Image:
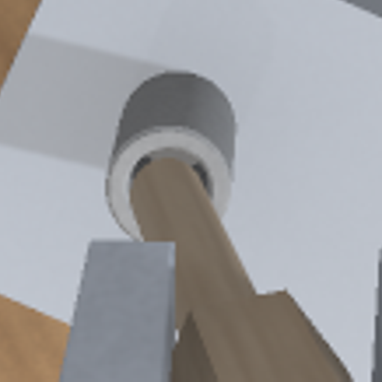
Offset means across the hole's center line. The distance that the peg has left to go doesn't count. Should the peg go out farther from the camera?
Yes
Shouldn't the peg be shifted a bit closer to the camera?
No
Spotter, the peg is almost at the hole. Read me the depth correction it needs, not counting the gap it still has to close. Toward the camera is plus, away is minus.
-4 mm
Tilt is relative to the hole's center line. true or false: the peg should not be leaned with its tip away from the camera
true
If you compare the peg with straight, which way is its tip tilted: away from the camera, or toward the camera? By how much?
Away from the camera, 6.5 degrees
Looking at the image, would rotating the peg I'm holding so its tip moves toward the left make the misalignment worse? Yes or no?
Yes
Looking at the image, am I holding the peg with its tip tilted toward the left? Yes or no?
Yes
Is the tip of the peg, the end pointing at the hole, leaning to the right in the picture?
No
